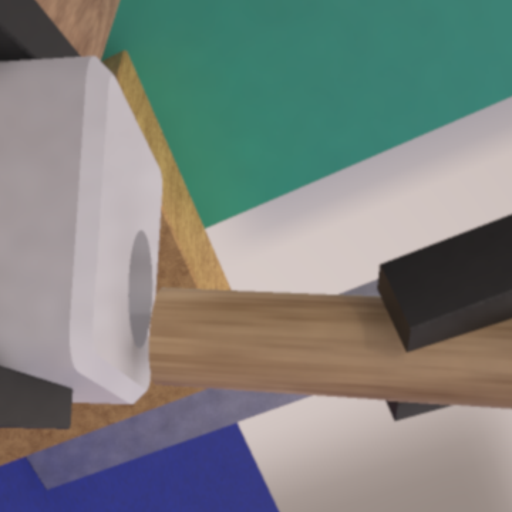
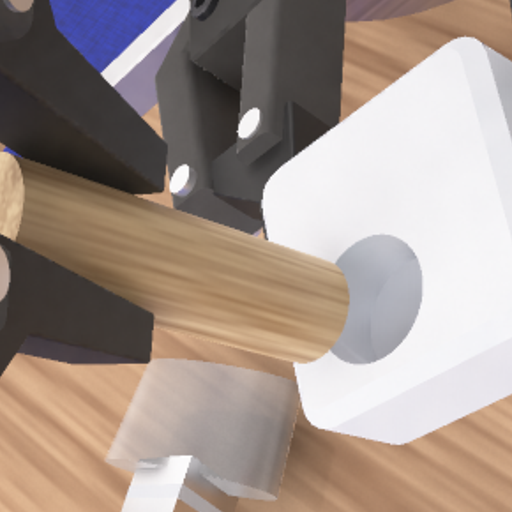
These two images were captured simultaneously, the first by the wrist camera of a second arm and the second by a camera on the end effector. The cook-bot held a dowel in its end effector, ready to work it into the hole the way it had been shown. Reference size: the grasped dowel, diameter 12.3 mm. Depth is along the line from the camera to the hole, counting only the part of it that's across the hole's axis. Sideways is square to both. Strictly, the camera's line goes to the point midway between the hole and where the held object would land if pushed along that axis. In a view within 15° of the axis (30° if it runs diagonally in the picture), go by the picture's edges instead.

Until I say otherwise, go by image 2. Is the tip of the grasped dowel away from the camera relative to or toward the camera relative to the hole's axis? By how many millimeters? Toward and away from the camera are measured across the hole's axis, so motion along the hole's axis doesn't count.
away, 5.3 mm

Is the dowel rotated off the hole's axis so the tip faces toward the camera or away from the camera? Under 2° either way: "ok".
toward

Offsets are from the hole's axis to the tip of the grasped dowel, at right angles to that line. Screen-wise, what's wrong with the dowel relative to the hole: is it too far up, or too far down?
It's too far down on the screen.

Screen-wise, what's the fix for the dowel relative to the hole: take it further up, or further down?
Take it further up on the screen.

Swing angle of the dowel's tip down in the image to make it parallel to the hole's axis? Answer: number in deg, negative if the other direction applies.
1

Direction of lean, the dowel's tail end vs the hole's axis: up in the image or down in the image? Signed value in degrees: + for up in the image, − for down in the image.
-1
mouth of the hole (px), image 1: (141, 289)
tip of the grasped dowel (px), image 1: (159, 336)
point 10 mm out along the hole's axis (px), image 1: (218, 290)
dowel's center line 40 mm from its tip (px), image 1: (496, 354)
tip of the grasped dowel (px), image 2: (309, 311)
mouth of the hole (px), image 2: (368, 299)
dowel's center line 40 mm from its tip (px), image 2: (17, 225)
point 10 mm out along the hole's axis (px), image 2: (310, 279)
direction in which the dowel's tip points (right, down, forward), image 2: [0.78, 0.10, 0.62]
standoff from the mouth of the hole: 3.0 mm
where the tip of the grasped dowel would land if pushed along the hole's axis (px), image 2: (326, 316)
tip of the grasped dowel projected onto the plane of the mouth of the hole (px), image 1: (136, 336)

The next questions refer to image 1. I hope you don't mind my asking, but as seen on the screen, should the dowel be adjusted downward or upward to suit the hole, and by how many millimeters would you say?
Upward, 5.9 mm

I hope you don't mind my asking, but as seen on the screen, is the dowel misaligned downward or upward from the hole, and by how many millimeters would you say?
Downward, 5.9 mm

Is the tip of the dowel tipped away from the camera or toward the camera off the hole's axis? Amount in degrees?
away, 2°

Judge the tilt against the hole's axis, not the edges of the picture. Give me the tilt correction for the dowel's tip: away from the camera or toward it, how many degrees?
Toward the camera, 2°
